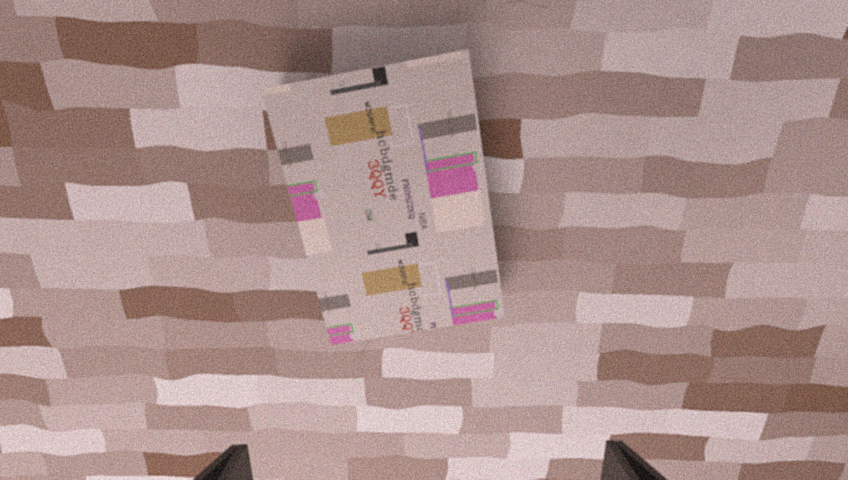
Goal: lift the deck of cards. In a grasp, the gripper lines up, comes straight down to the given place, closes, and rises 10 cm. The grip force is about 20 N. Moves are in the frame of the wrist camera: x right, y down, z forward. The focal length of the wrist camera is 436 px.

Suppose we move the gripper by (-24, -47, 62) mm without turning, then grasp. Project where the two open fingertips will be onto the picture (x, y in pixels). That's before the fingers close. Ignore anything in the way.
(253, 249) and (463, 246)

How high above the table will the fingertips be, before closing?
6 mm

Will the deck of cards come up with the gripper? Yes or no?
No

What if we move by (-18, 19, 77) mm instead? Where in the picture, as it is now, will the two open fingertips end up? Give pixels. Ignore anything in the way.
(282, 416) and (474, 414)

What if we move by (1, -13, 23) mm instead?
(289, 380) and (569, 377)

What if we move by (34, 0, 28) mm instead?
(415, 421) and (684, 418)
